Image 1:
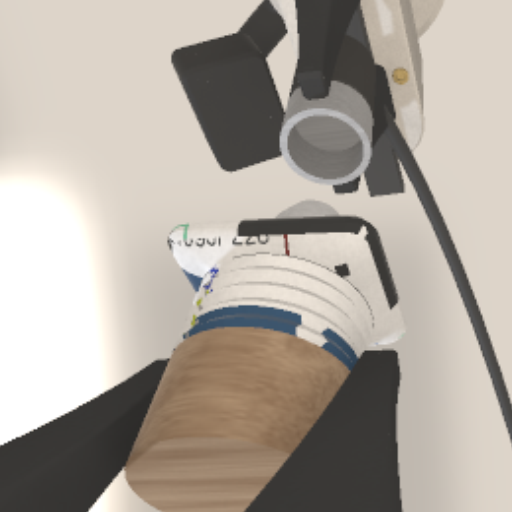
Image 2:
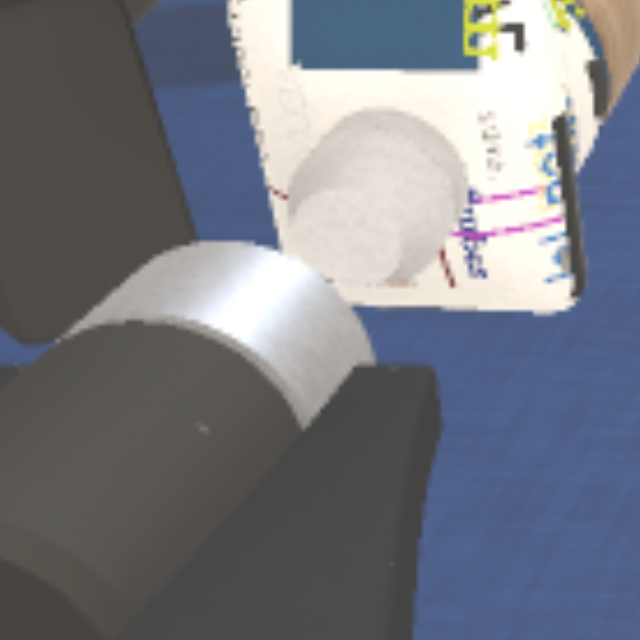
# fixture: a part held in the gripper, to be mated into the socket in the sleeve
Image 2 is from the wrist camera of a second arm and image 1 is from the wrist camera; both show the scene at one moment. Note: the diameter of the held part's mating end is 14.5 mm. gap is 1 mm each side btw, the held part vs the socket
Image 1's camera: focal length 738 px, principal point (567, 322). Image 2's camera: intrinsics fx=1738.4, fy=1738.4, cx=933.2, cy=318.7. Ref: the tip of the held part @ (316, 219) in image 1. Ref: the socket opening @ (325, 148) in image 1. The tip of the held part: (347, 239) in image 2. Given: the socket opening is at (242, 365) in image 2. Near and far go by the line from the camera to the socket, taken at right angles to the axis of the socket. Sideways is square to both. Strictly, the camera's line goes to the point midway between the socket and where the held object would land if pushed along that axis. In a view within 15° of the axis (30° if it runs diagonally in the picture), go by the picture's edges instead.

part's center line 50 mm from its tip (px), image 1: (251, 436)
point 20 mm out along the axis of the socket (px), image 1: (318, 199)
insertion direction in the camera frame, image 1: [-0.15, -0.70, 0.70]
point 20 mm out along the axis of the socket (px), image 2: (328, 267)
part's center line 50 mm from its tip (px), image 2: (505, 32)
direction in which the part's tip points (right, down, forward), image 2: [-0.07, 0.51, -0.86]
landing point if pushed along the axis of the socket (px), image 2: (227, 374)
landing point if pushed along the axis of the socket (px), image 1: (327, 143)

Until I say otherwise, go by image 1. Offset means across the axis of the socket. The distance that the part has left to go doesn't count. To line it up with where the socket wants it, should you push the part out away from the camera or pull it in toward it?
Push out

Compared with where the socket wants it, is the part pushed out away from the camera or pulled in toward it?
Pulled in

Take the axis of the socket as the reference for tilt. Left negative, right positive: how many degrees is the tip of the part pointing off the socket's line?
6°

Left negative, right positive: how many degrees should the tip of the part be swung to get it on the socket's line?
-6°

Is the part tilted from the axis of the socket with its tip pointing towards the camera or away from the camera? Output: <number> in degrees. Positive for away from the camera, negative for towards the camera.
-7

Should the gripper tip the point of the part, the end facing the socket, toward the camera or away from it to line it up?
Away from it
